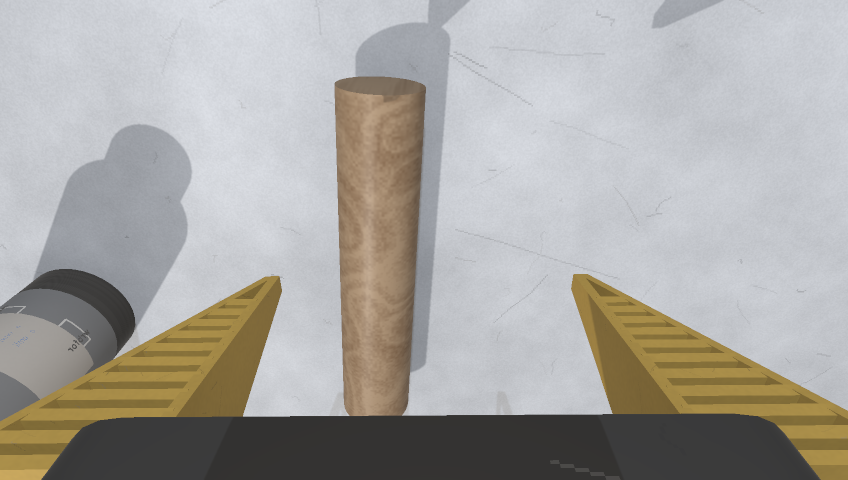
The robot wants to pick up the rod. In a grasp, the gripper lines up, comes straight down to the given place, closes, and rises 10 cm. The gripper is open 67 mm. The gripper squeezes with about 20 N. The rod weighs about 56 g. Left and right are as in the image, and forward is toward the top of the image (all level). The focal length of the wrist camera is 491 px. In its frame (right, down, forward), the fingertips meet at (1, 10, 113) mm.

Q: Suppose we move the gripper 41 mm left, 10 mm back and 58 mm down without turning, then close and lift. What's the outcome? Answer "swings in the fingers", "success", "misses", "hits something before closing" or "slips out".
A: hits something before closing
